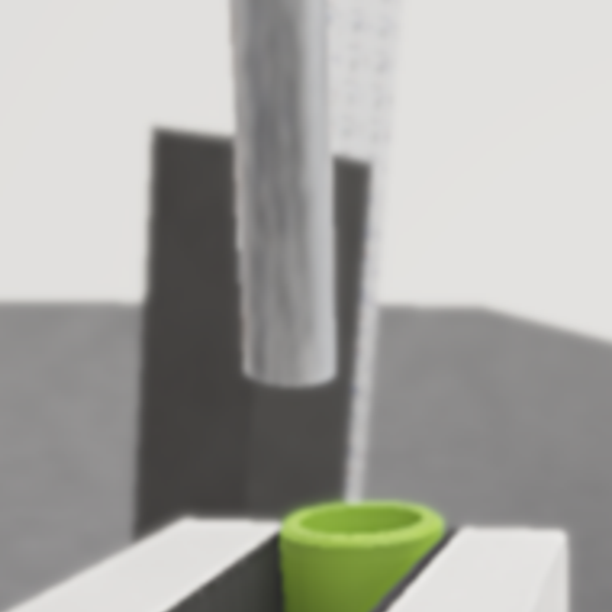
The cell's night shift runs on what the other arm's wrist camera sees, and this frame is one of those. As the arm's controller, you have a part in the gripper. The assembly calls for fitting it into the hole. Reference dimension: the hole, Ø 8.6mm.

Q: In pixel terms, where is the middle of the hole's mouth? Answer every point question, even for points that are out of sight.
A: (361, 519)
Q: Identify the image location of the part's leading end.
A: (290, 370)
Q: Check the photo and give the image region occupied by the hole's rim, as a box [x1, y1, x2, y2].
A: [299, 505, 423, 535]
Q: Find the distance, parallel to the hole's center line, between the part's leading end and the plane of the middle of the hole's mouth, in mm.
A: 11 mm
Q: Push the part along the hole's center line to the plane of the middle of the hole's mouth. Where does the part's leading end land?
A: (301, 534)
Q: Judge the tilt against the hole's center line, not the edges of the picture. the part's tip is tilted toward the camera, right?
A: no
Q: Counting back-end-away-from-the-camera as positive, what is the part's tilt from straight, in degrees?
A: -12.1 degrees
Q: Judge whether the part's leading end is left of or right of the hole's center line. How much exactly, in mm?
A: Left, 4 mm
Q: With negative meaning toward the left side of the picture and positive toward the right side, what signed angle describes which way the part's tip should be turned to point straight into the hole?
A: +2.1°
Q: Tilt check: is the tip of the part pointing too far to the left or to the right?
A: left
